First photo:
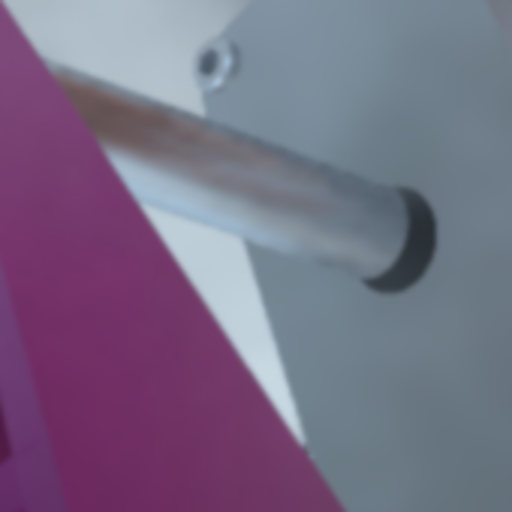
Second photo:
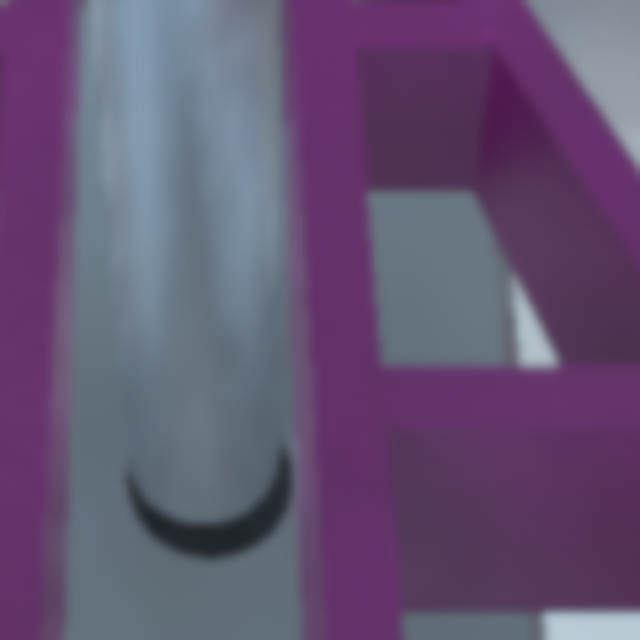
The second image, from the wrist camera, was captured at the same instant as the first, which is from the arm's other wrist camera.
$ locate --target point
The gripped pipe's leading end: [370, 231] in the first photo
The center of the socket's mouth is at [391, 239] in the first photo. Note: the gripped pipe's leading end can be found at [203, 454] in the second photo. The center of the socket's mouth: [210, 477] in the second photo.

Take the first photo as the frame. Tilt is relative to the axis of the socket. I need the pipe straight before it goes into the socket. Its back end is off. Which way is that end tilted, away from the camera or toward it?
Away from the camera.
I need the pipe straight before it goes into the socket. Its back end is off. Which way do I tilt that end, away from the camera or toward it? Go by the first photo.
Toward the camera.
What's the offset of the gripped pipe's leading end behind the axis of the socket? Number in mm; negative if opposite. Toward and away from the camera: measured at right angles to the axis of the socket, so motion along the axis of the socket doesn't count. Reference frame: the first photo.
0.7
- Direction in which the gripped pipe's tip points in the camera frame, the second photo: [0.03, 0.68, 0.73]
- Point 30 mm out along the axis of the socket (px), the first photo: [139, 166]
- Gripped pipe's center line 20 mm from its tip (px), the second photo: [196, 269]
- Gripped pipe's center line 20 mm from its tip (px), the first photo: [197, 169]
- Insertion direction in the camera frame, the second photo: [0.01, 0.61, 0.79]
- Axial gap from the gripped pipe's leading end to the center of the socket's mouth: 2.2 mm
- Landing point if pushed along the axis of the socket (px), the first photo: [386, 236]
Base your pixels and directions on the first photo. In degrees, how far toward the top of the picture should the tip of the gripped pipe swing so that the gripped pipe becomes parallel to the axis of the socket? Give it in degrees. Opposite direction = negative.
3
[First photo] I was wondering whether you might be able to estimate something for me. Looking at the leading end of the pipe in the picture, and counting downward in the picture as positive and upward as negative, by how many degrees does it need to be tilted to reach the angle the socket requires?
-3°
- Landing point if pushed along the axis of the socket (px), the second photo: [203, 469]
